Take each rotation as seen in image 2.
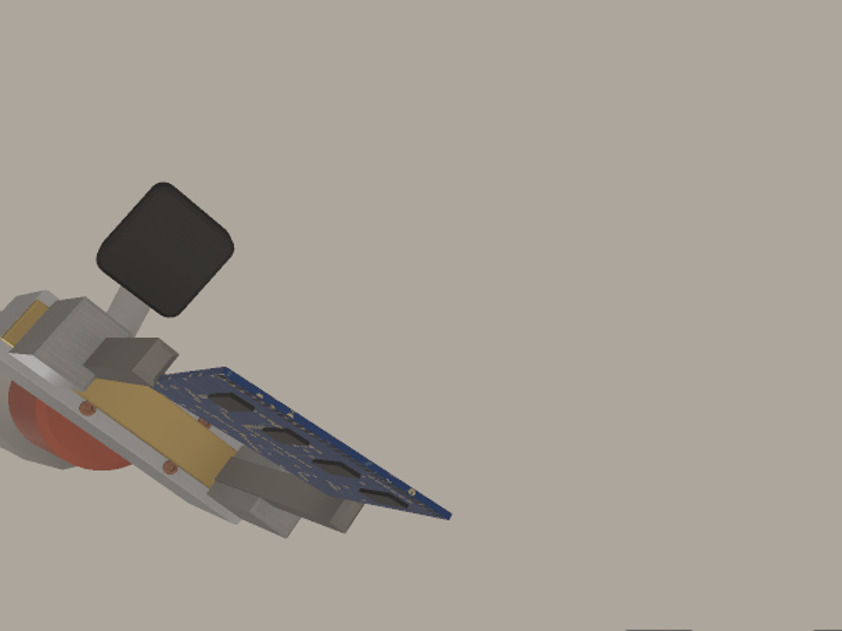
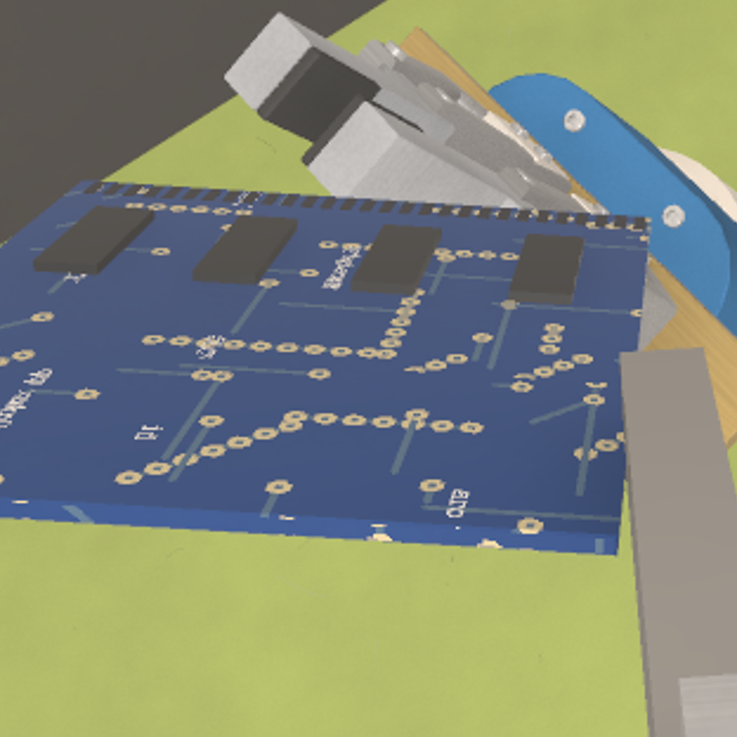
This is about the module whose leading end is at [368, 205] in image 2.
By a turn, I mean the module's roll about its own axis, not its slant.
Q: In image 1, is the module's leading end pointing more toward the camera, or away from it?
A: toward
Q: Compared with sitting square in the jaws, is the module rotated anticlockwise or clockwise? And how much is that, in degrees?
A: 5° clockwise
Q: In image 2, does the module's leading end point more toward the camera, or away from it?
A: away
